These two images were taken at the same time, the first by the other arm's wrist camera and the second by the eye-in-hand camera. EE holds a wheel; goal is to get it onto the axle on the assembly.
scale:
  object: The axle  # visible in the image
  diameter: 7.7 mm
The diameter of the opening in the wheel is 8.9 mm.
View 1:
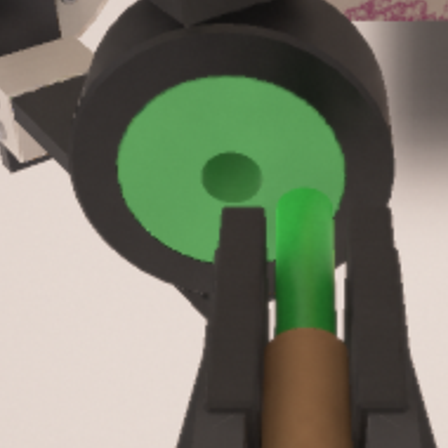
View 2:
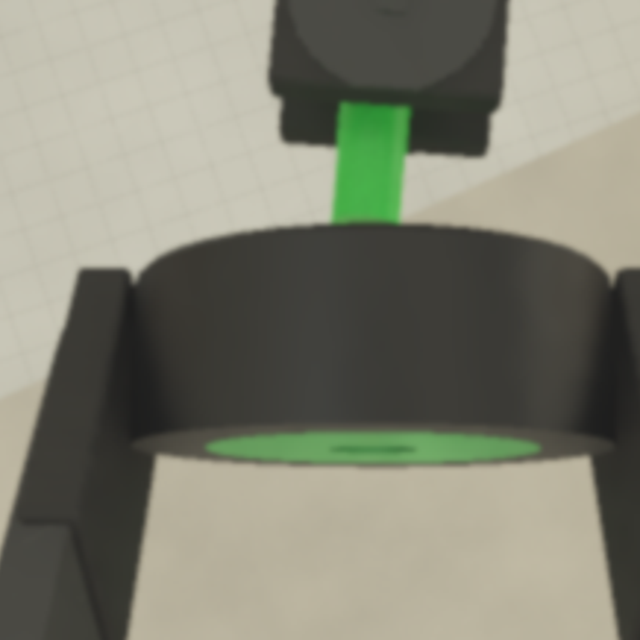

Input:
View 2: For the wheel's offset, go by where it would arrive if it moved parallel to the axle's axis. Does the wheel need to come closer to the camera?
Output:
No.

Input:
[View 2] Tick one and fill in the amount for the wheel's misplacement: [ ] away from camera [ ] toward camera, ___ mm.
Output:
Toward camera, 10.5 mm

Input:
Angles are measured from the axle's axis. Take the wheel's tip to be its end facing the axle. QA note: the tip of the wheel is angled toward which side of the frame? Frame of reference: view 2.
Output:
Left

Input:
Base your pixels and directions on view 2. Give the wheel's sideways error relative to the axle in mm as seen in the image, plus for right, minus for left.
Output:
+1.3 mm

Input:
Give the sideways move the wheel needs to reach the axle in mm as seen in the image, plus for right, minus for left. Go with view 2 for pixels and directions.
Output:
-1.3 mm

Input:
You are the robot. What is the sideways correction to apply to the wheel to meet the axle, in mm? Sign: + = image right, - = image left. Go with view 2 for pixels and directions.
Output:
-1.3 mm
